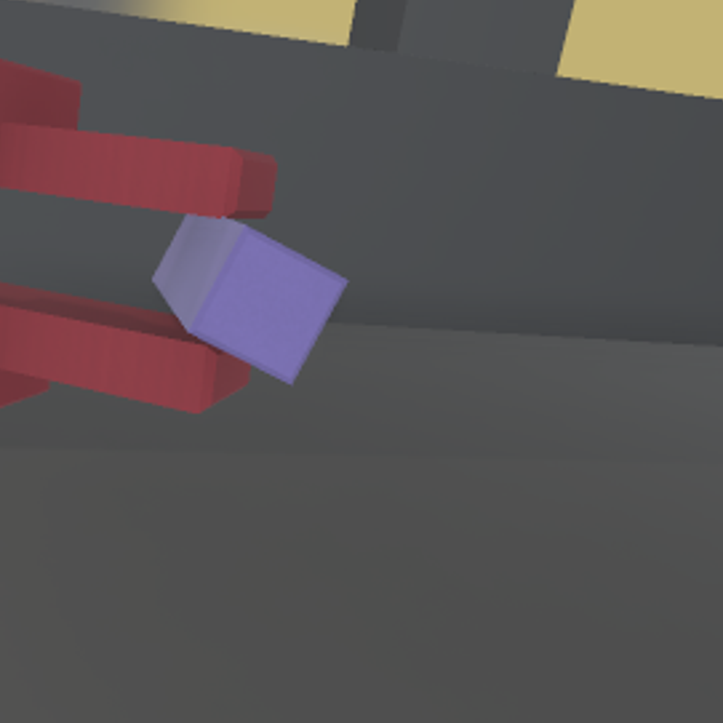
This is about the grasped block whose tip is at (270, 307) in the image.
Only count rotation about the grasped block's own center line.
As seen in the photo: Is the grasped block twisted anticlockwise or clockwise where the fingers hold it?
Clockwise
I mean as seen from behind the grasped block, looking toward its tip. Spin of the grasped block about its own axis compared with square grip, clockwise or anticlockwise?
Anticlockwise
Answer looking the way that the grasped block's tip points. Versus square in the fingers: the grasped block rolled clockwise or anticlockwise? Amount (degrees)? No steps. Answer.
21.2 degrees anticlockwise
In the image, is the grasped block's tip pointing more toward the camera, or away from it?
Toward
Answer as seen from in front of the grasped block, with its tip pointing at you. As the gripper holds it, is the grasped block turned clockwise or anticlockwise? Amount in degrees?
21.2 degrees clockwise
